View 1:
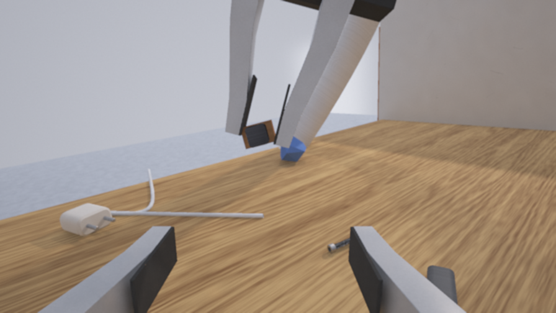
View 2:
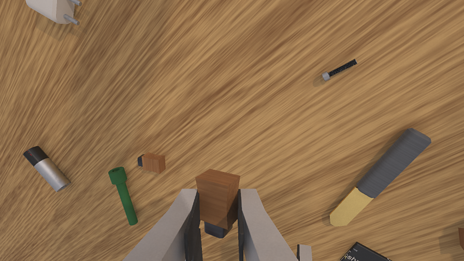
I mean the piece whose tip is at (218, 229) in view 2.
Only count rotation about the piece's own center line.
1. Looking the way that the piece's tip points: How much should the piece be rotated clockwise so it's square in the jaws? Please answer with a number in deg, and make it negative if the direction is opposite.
-29

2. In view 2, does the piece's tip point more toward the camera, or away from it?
Away

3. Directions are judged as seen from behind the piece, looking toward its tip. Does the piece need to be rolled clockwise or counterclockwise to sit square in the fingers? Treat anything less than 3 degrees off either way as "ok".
Counterclockwise

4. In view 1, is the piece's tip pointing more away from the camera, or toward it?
Toward
